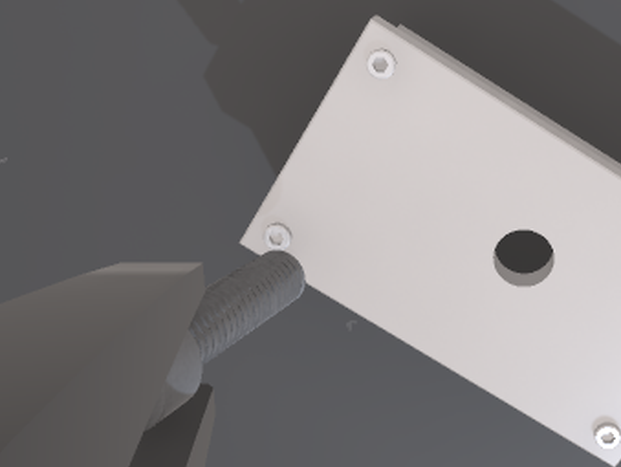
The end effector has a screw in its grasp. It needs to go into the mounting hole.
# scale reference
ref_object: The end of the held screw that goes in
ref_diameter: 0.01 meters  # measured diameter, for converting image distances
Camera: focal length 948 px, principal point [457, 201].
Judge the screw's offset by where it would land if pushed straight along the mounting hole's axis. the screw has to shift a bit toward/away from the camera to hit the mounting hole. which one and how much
toward, 14.0 mm
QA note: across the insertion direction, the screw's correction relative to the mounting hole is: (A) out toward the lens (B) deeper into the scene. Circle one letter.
A
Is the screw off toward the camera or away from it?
away
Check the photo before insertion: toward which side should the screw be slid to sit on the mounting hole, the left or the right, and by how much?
The right, 39.5 mm
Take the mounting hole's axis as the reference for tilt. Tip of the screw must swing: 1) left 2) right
1
